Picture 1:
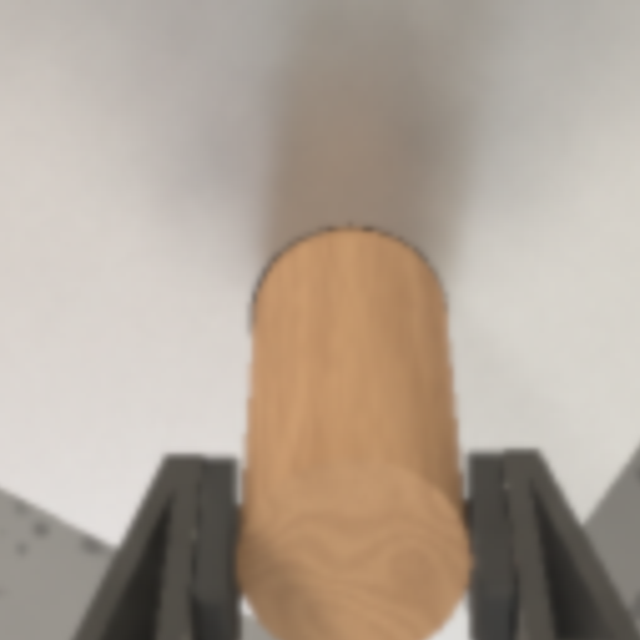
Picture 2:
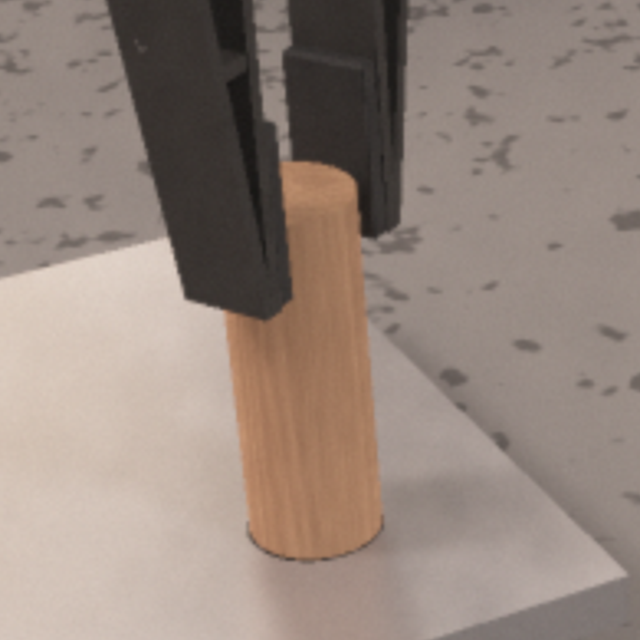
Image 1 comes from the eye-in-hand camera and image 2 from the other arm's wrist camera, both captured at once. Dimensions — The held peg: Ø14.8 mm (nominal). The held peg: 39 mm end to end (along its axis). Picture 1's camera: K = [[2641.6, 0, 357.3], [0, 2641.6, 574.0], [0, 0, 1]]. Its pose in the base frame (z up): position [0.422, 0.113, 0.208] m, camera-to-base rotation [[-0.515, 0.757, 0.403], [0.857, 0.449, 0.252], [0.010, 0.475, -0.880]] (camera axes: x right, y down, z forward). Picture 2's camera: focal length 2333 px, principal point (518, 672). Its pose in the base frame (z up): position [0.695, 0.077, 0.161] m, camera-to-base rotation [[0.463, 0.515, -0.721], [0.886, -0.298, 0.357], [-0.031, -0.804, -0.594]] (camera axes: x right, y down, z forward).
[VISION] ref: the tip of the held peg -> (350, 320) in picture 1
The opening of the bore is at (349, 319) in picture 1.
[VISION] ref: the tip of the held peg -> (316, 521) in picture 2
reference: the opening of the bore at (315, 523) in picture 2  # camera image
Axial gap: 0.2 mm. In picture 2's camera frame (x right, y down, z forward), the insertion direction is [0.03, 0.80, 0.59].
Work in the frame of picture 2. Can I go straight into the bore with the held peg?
Yes. It's lined up and straight, so push it straight in.
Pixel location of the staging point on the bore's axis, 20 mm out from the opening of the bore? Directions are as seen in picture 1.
(351, 431)
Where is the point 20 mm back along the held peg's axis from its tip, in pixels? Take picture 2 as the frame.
(300, 362)
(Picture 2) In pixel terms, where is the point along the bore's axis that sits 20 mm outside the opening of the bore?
(300, 364)
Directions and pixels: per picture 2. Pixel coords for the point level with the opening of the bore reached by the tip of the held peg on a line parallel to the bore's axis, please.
(316, 523)
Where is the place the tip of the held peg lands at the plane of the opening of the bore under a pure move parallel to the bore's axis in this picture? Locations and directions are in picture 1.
(350, 319)
